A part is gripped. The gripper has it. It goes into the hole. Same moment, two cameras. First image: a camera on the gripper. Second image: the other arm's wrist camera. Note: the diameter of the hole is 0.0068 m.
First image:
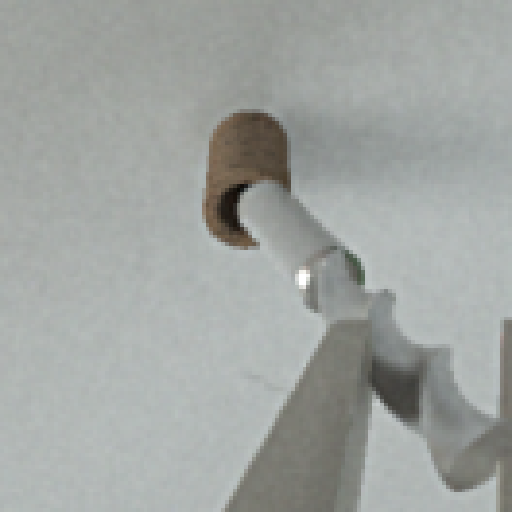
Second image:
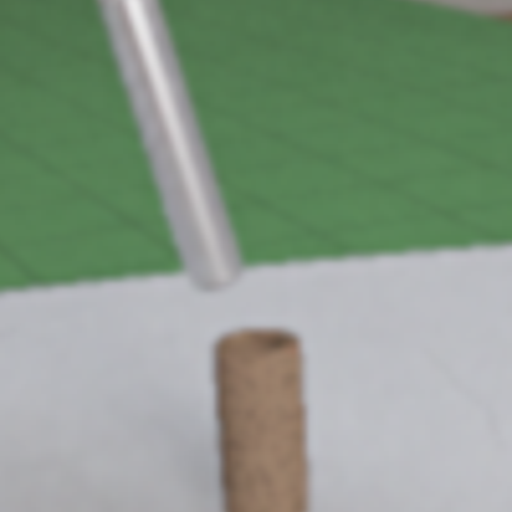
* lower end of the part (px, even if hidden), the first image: [264, 206]
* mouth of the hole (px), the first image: [246, 209]
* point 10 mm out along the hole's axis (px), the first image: [245, 242]
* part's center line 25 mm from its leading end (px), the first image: [308, 255]
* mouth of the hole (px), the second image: [256, 341]
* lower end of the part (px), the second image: [219, 283]
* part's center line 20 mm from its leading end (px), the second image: [167, 124]
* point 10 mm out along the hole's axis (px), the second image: [252, 261]
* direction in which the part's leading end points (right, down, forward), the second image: [0.29, 0.88, 0.38]
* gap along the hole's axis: 7.3 mm
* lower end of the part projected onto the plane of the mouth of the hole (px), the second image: [223, 341]
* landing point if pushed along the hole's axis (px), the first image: [265, 184]
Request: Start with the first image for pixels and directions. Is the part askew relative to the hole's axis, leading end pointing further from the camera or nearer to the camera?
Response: further
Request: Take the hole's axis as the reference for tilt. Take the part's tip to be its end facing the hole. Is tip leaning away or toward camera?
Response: away
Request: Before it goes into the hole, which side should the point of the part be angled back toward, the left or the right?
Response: It should be angled back toward the right.
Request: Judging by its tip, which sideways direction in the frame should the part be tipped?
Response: Right
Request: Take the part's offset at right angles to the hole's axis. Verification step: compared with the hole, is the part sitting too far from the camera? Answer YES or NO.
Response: NO
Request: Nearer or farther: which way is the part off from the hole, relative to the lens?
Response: Nearer
